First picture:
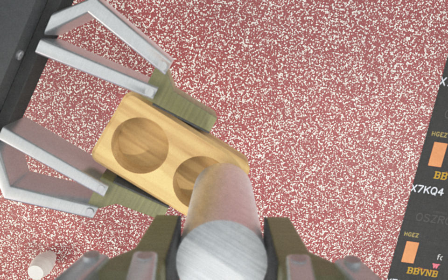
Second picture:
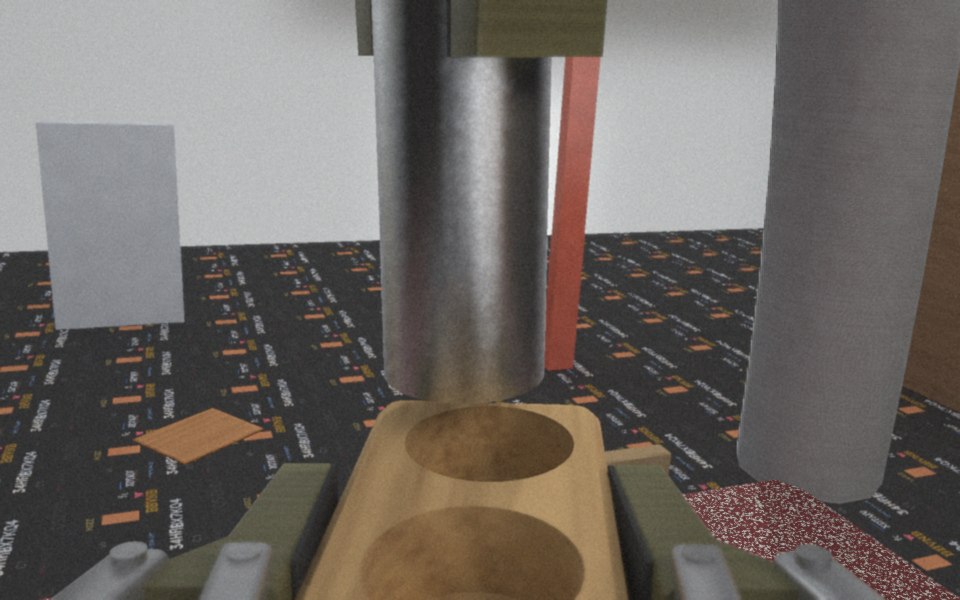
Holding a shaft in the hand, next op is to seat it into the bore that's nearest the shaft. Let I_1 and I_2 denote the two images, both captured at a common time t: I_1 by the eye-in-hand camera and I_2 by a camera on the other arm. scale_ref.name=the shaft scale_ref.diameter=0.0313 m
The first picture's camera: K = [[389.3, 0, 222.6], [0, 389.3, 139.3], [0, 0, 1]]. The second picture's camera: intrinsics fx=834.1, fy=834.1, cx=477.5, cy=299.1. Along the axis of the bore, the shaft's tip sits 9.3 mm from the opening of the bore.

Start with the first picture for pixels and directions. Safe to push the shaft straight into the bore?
Not yet. Move the shaft 12.3 mm left. Then slide it straight in.
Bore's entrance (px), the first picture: [201, 183]
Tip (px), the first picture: [223, 191]
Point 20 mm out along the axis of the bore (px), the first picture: [198, 195]
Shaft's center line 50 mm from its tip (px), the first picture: [222, 231]
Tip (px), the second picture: [464, 371]
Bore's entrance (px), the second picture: [489, 440]
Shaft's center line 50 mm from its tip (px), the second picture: [463, 111]
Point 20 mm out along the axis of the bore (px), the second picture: [489, 339]
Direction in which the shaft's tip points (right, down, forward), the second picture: [0.00, 0.96, 0.29]
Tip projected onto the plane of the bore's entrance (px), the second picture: [464, 414]
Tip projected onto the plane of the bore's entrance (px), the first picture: [223, 185]
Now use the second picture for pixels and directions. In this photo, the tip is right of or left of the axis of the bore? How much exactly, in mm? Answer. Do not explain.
Left, 4.8 mm
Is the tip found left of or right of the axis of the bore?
Left
